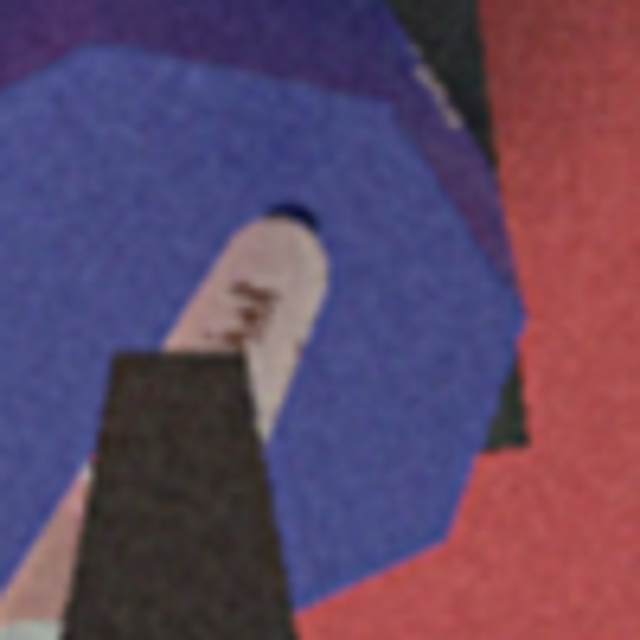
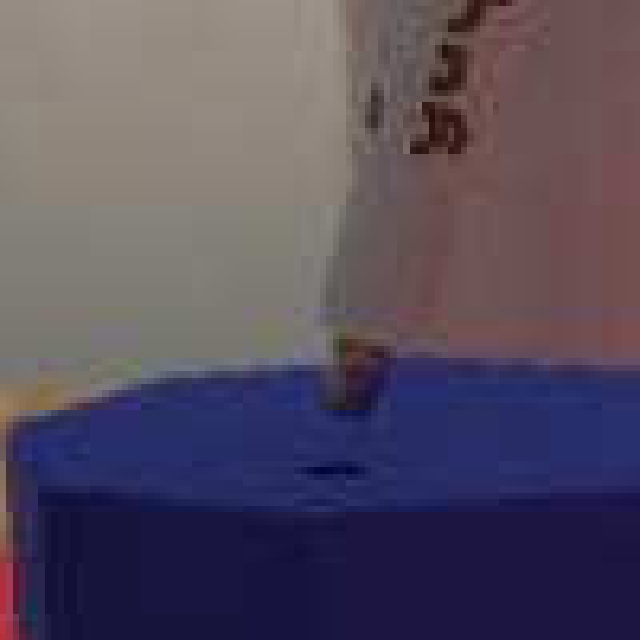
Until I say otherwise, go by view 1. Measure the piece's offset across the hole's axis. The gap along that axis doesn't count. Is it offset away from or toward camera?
Toward
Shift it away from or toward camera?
Away
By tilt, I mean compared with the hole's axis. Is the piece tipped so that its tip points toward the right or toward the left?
Its tip points toward the right.
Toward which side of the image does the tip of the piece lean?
Right
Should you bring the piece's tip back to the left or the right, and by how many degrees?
The left, 12°
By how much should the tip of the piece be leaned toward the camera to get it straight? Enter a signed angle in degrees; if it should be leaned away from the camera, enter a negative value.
13°
